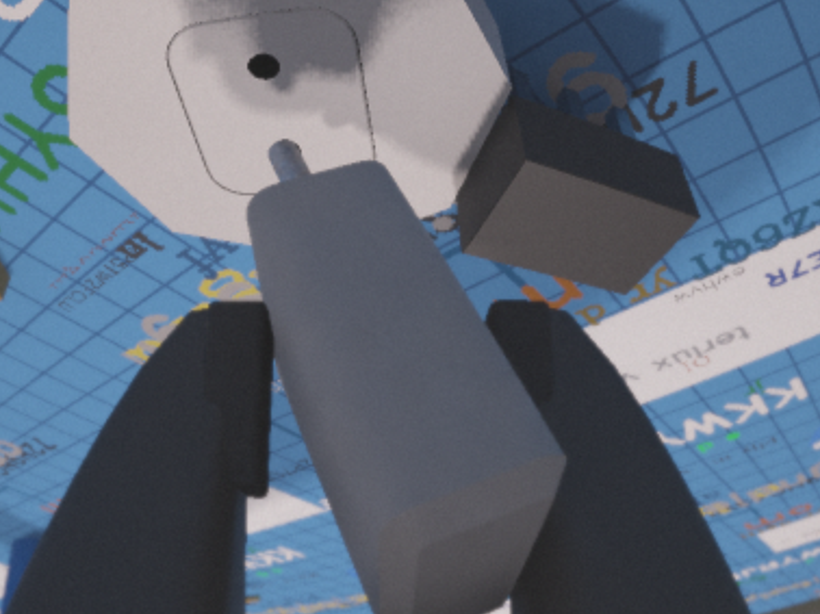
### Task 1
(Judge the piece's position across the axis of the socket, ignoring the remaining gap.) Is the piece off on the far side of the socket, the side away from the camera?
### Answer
No
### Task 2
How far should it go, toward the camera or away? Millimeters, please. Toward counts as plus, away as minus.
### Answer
-1.8 mm
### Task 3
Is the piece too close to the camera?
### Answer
Yes.
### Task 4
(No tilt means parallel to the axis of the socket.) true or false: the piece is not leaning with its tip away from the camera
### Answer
false
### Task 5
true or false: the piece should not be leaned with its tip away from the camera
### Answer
true
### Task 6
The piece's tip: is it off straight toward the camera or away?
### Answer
Away, by 8°.
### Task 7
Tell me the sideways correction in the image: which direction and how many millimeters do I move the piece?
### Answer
Left, 3.8 mm
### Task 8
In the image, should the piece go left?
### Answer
Yes
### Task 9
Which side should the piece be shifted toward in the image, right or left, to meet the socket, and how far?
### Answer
Left, 3.8 mm
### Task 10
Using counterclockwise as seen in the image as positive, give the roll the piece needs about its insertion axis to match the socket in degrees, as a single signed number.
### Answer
6
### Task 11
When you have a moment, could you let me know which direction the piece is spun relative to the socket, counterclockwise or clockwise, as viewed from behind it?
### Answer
Clockwise
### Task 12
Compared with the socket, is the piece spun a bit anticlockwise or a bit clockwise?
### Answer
clockwise
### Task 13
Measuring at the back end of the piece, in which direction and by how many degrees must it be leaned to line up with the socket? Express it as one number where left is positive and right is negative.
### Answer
+20°
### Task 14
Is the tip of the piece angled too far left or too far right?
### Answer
Too far left
